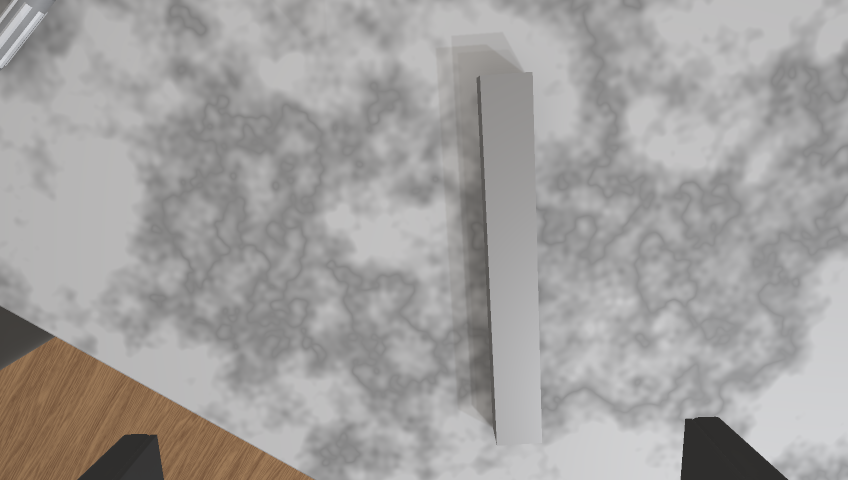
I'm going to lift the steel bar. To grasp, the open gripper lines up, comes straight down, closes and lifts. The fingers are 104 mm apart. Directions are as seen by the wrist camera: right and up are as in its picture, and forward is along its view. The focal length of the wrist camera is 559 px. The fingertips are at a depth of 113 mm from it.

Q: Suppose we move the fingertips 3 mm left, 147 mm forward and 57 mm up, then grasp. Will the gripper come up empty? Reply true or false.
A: true

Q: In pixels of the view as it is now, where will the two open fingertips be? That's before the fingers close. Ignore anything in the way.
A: (305, 223) and (528, 216)

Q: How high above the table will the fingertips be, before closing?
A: 13 mm
